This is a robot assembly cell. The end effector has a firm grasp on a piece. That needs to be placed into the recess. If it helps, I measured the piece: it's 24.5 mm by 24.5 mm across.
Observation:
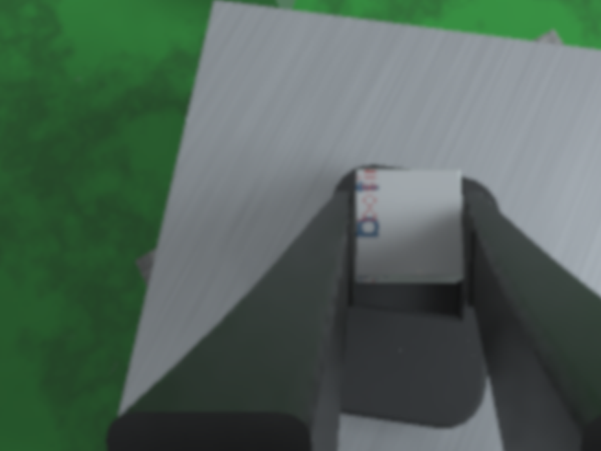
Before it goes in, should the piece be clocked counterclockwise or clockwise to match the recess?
clockwise
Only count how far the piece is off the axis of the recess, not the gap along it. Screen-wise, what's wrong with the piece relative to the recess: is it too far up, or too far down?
It's too far up on the screen.
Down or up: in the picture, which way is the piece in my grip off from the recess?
up
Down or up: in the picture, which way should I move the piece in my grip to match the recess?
down
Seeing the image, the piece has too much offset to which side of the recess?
The left
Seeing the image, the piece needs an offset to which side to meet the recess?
The right
